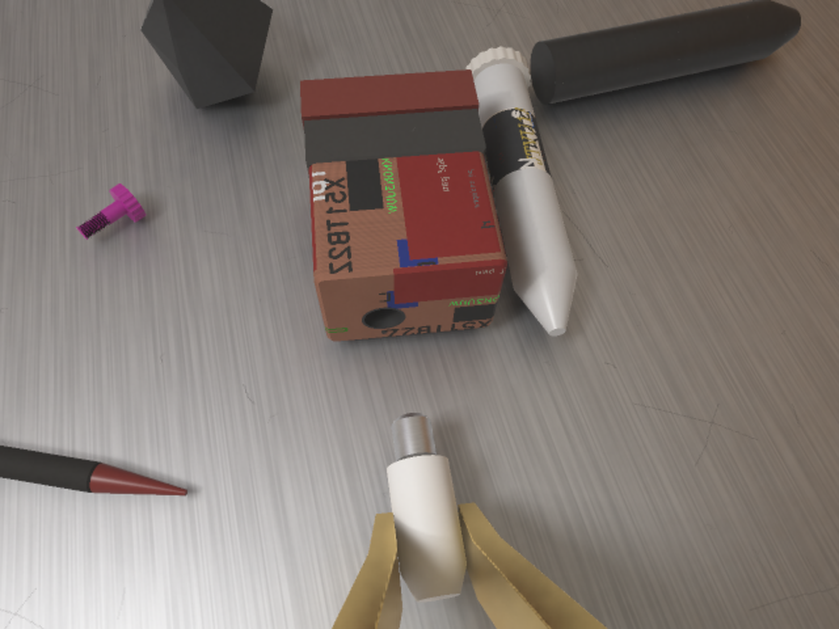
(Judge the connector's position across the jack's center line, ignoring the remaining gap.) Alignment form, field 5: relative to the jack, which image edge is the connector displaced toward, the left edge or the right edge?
Right edge
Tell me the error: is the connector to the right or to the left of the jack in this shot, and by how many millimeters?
To the right, 4.7 millimeters
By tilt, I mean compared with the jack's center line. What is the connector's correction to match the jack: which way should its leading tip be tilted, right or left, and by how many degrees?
Right, 2 degrees
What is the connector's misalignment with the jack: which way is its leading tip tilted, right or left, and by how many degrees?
Left, 2 degrees
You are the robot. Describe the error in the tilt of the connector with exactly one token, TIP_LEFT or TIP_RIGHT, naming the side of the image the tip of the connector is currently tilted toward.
TIP_LEFT
